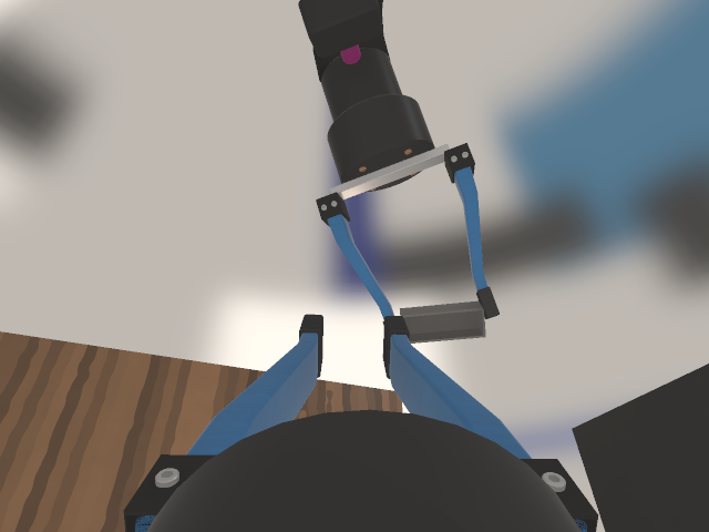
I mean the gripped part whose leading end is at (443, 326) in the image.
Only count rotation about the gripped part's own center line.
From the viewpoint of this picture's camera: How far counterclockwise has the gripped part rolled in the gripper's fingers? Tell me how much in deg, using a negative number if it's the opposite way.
-13.6
